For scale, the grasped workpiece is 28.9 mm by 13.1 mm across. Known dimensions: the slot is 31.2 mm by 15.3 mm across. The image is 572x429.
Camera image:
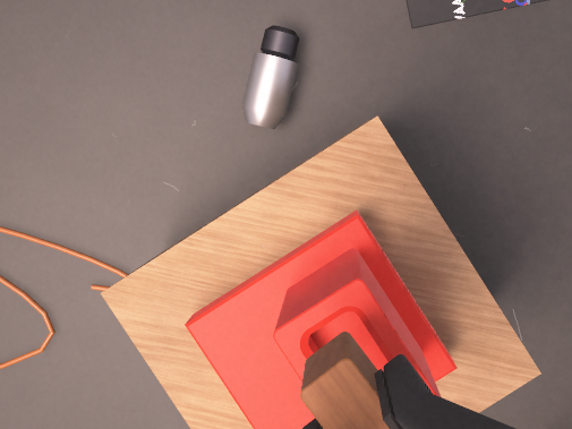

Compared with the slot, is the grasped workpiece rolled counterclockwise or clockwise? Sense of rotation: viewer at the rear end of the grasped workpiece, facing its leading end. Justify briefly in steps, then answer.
Across its leading end, its midline runs from (339, 410) to (383, 377)
Matched to the slot, that would run from (338, 408) to (384, 378)
So it's rolled about 5° counterclockwise
Final answer: counterclockwise
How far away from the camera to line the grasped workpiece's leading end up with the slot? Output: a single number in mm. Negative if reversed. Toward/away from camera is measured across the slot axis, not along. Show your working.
Leading end at (361, 393), slot at (360, 374)
Gap along the axis ≈ 16.0 mm
Pushed straight in, it lands at (358, 368)
Its miss has a component of 6.2 px toward the camera
Scale that way ≈ 3.77 px/mm
Offset = 6.2 / 3.77 = 1.6 mm
Final answer: 1.6
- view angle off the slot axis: 21°
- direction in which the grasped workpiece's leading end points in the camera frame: [-0.01, 0.00, 1.00]
